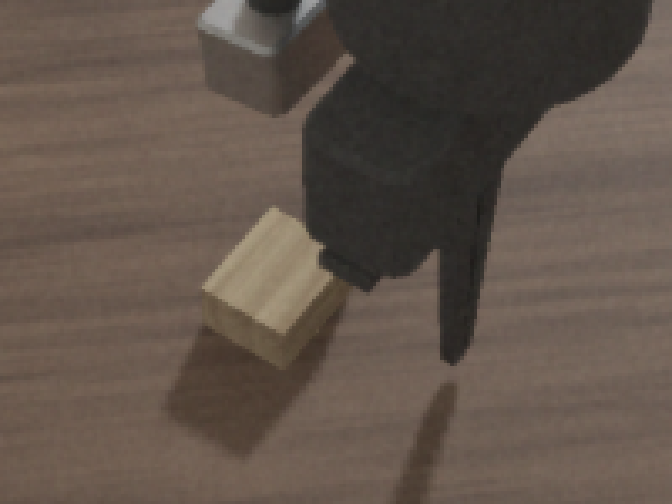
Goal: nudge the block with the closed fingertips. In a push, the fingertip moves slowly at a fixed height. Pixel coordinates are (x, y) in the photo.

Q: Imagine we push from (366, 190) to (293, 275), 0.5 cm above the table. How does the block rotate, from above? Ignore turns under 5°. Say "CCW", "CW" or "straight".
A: straight
